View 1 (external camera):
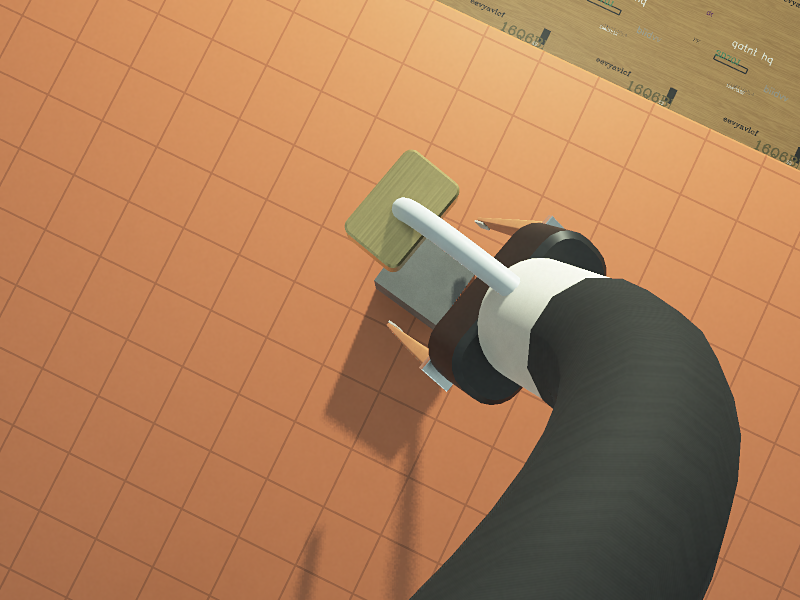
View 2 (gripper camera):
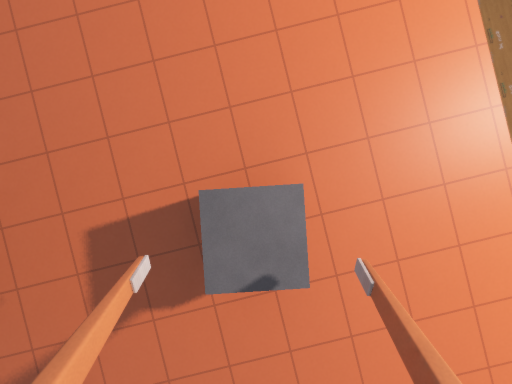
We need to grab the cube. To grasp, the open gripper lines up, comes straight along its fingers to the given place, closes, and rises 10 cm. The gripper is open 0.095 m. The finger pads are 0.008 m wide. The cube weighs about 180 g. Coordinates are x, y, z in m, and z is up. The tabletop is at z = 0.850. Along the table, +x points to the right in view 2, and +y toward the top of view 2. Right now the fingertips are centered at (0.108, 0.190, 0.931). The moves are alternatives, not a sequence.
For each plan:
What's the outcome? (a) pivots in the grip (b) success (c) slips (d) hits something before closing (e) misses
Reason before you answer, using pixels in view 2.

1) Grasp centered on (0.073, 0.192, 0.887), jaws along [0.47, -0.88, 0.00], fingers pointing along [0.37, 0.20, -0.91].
Open fingertips: (165, 173) and (234, 302)
Their height above the table: 0.037 m
Way in: clear.
The fingers overlap it by 0.021 m from their tips.
They meet a corner or a slope.
That's too steep for friction to hold.
Answer: c

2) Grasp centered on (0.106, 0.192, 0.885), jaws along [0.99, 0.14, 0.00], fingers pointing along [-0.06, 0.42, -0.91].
Open fingertips: (180, 248) and (323, 228)
Their height above the table: 0.035 m
Way in: clear.
The fingers overlap it by 0.028 m from their tips.
Width at the pads: 0.059 m
Once gripped, the pads press on it about 5° from head-on.
Weight: about 180 g
Center of mass: (254, 230)
The pads can hold that.
Answer: b

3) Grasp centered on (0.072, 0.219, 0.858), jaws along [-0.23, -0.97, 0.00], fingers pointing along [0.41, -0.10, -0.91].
Open fingertips: (193, 256) and (221, 135)
Their height above the table: 0.008 m
Way in: clear.
Between the pads: nothing. They close 0.001 m to the side of it.
Answer: e

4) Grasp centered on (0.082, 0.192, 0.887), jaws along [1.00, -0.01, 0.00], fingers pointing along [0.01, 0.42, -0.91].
Open fingertips: (141, 237) and (288, 239)
Their height above the table: 0.037 m
Way in: a finger hits the cube at (293, 270).
Answer: d

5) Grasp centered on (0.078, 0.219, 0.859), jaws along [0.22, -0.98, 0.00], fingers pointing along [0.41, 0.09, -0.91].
Open fingertips: (201, 134) and (228, 255)
Their height above the table: 0.009 m
Way in: a finger hits the cube at (212, 271).
Answer: d
